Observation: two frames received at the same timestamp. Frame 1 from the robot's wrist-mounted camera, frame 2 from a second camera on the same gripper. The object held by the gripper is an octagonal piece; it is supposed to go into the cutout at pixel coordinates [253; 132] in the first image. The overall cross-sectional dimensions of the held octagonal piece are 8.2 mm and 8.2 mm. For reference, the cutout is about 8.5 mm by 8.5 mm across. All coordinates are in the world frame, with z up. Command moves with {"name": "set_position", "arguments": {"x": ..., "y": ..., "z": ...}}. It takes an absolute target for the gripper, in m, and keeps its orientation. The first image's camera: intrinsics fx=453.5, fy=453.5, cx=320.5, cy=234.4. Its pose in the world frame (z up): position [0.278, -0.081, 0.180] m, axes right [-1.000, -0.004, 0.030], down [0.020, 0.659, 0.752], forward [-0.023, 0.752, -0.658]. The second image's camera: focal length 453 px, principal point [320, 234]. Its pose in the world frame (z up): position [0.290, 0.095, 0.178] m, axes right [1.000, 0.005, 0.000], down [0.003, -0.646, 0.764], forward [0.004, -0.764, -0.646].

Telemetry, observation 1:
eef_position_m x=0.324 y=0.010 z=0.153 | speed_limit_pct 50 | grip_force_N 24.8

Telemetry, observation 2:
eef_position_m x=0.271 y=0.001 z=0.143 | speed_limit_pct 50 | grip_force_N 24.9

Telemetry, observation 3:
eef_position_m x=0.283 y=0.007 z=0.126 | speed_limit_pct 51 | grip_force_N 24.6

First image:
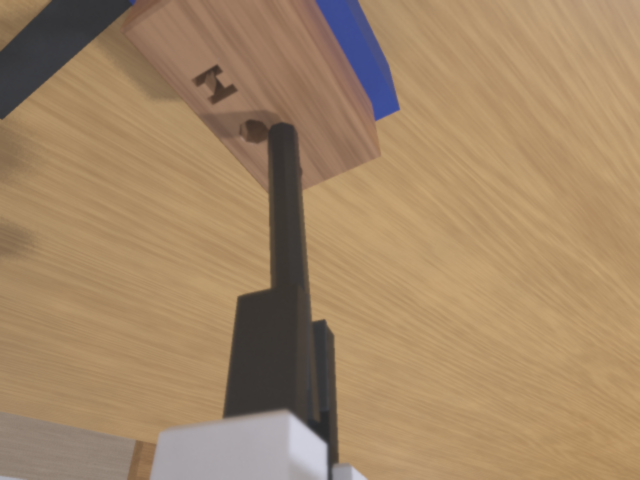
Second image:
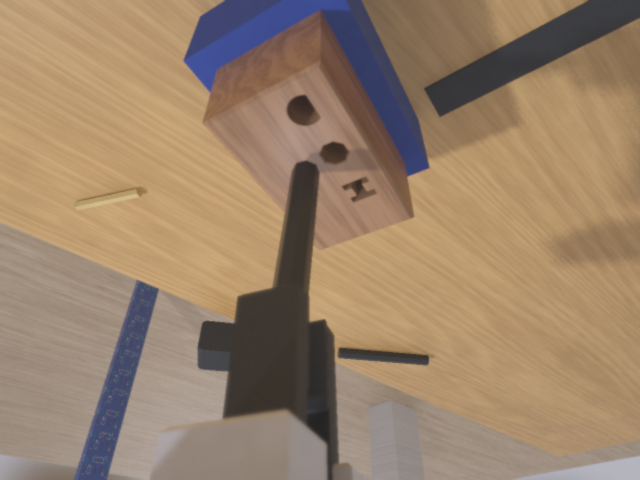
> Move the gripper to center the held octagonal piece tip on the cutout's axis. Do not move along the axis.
{"name": "set_position", "arguments": {"x": 0.292, "y": 0.010, "z": 0.126}}

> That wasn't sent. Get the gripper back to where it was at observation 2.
{"name": "set_position", "arguments": {"x": 0.271, "y": 0.001, "z": 0.143}}

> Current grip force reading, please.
24.6 N
